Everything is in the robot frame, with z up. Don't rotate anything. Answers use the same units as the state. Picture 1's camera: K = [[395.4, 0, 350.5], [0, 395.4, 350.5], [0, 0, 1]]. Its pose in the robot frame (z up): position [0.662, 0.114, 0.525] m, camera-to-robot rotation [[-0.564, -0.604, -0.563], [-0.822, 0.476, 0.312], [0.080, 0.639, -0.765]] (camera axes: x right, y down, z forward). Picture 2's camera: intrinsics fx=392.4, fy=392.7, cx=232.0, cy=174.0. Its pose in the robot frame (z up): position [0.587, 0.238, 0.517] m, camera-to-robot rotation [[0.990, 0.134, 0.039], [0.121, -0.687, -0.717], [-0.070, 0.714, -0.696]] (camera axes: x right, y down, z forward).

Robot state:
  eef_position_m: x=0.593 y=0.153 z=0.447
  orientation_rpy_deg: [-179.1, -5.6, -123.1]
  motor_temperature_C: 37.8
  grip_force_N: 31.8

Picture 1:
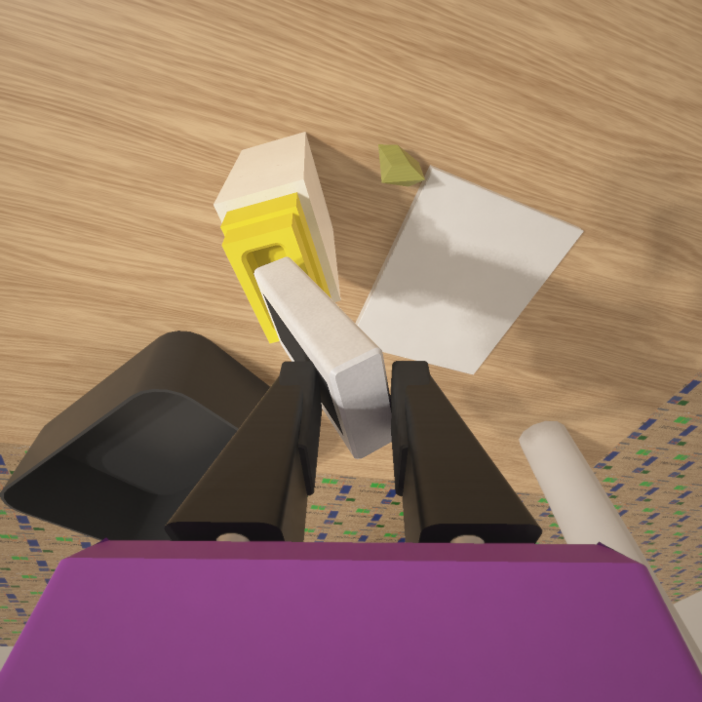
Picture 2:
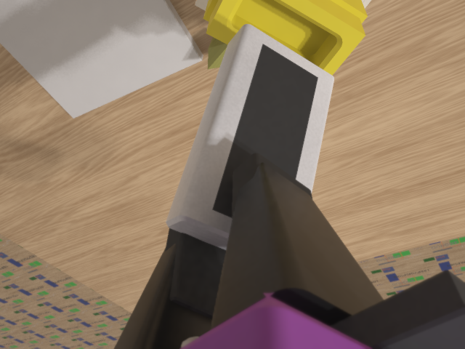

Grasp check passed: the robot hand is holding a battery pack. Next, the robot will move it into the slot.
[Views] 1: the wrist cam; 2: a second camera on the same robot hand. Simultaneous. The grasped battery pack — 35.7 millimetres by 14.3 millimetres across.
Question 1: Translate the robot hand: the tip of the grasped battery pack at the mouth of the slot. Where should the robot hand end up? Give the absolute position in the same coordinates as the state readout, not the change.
x=0.594 y=0.156 z=0.435
